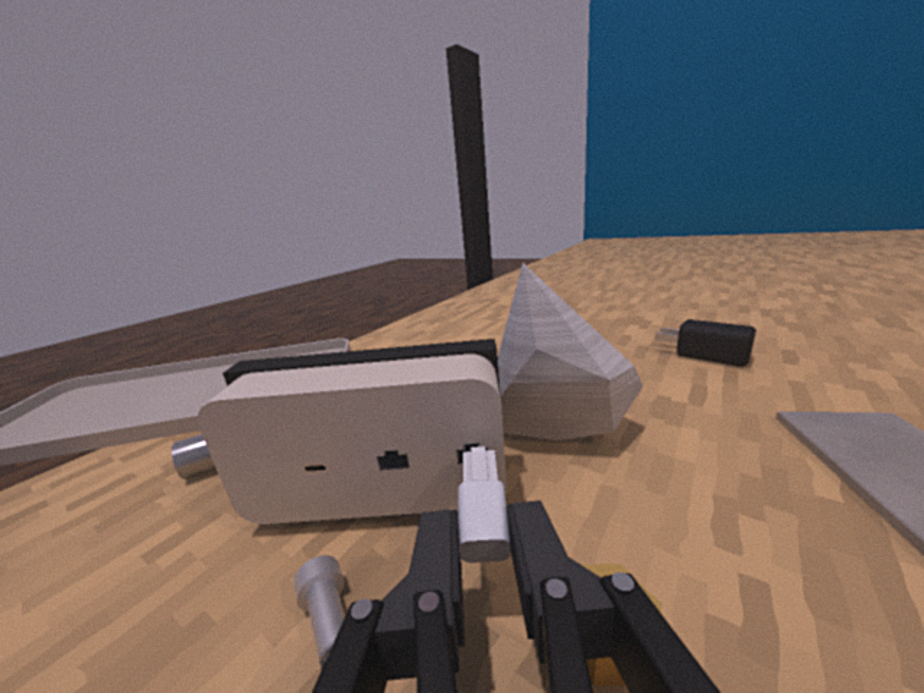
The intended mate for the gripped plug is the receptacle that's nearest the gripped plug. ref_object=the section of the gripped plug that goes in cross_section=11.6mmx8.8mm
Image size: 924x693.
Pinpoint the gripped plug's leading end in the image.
(479, 457)
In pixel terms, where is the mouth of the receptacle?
(472, 456)
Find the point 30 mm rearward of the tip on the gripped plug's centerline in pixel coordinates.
(483, 532)
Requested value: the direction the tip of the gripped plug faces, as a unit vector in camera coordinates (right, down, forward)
[-0.01, -0.50, 0.86]
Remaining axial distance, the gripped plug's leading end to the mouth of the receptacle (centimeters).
0.4 cm
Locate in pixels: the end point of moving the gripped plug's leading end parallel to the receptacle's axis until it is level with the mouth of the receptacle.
(478, 450)
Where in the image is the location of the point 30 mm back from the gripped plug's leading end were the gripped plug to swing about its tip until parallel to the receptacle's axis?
(483, 522)
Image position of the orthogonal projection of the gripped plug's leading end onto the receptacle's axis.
(472, 462)
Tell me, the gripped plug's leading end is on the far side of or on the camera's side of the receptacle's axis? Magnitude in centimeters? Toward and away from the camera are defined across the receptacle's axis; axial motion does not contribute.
Camera's side, 0.2 cm
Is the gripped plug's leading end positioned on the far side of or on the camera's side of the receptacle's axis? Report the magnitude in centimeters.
Camera's side, 0.2 cm
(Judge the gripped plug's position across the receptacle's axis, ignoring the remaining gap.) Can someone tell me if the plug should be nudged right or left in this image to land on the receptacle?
It should be nudged left.
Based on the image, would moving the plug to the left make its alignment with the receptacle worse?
No
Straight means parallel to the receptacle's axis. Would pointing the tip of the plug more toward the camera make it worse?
Yes
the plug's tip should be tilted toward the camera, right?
no
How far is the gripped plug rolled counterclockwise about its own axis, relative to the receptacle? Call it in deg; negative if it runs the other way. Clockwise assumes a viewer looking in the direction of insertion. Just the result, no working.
0
